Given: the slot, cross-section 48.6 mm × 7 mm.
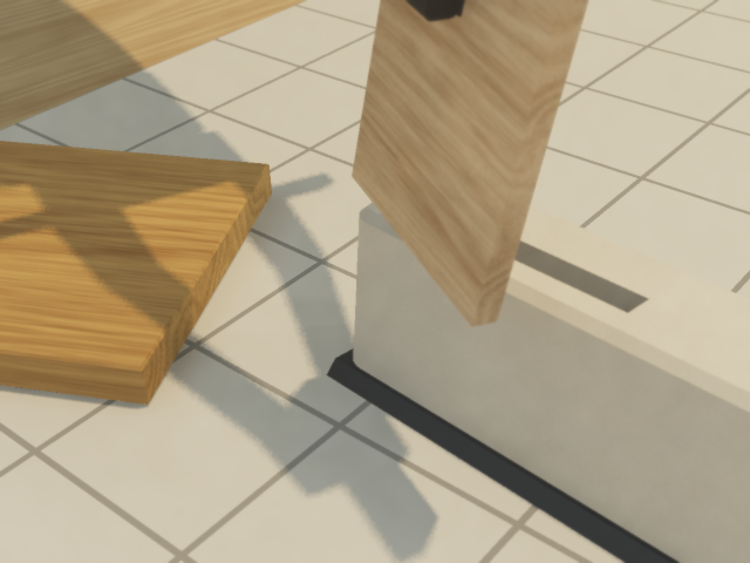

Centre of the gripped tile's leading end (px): [418, 244]
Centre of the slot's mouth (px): [526, 254]
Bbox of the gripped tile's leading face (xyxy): [351, 174, 496, 328]
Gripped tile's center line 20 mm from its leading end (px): [439, 148]
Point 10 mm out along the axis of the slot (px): [533, 206]
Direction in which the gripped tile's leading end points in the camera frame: [-0.15, 0.79, 0.60]
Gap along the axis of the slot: 0.45 cm
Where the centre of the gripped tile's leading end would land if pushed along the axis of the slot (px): [416, 266]
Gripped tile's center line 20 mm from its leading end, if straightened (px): [426, 140]

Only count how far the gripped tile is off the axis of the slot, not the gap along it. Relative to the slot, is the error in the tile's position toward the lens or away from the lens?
Toward the lens

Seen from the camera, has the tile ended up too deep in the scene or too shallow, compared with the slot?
Too shallow

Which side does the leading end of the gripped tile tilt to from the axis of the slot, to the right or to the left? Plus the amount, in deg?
7 deg left

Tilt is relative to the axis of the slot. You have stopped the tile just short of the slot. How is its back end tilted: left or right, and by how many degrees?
Right, 7°

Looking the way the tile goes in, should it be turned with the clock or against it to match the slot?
Against it

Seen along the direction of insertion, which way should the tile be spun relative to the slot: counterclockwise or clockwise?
It should be spun counterclockwise.

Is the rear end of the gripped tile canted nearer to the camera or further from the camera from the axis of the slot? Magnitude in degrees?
6 deg nearer

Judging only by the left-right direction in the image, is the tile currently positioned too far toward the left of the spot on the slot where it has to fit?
Yes

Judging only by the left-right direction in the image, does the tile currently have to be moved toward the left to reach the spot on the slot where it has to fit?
No
